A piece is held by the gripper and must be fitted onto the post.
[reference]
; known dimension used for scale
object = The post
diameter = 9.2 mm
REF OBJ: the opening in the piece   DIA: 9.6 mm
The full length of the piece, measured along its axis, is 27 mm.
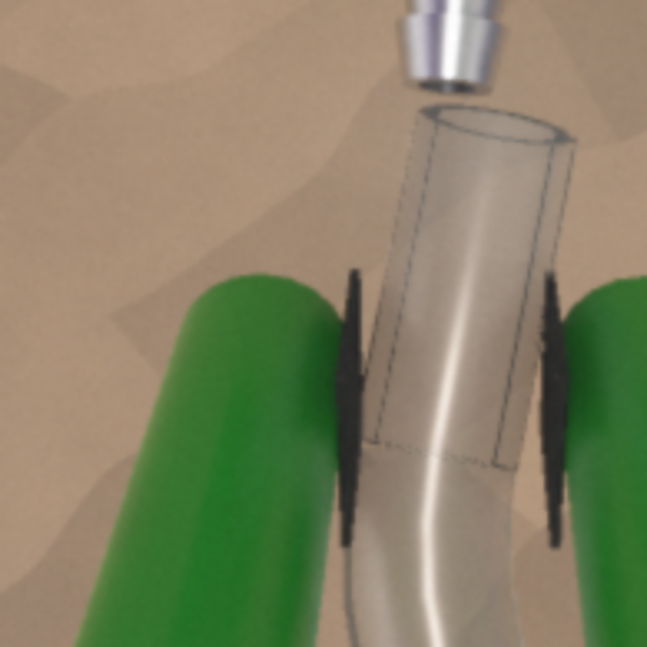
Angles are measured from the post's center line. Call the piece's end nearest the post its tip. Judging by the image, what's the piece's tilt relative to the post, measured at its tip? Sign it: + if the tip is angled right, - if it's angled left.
6°
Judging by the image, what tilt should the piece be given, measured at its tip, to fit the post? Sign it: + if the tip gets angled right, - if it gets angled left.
-6°
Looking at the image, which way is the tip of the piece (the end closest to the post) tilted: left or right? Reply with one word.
right
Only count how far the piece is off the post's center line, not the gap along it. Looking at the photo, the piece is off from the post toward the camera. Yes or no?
No
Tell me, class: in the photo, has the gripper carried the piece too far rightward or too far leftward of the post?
It has carried it too far rightward.
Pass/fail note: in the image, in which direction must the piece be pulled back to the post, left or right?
Left
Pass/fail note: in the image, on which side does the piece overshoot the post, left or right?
Right
